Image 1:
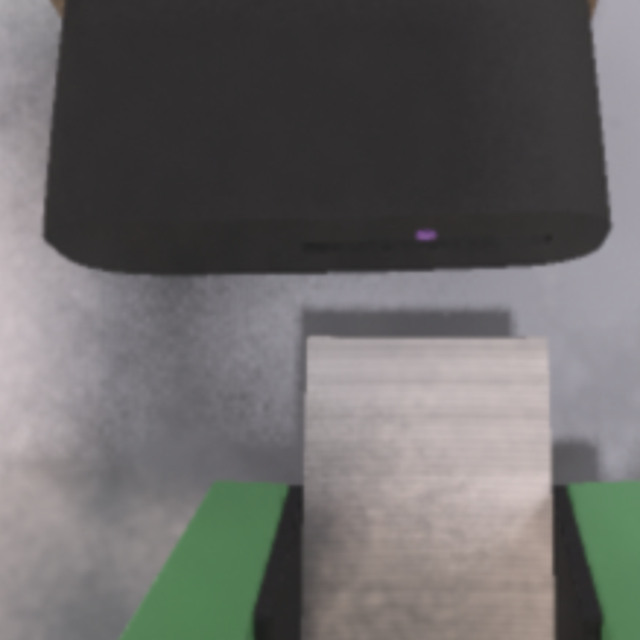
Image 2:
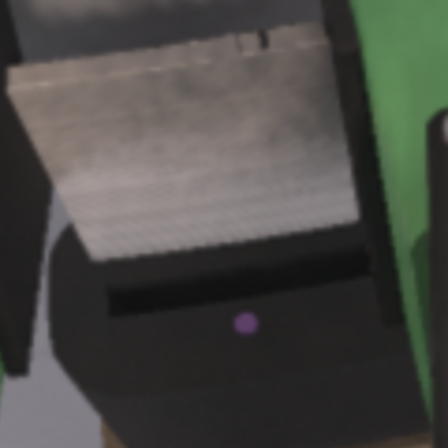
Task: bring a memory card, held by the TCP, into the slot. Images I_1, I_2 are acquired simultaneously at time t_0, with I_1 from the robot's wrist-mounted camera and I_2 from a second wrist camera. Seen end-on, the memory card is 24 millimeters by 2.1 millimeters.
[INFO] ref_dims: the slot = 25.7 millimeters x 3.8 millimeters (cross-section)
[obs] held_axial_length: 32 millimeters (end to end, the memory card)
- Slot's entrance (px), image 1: (425, 244)
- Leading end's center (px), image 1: (427, 338)
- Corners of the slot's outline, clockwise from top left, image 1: (298, 243), (552, 234), (549, 244), (302, 252)
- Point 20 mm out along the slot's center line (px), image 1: (433, 438)
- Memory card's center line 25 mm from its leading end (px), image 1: (427, 585)
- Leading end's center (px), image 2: (224, 233)
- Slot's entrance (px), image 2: (241, 281)
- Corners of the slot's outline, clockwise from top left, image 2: (106, 284), (372, 240), (379, 273), (108, 318)
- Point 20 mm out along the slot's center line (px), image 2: (202, 194)
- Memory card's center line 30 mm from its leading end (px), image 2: (169, 69)
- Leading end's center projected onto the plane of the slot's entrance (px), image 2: (241, 273)
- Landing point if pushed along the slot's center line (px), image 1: (424, 247)
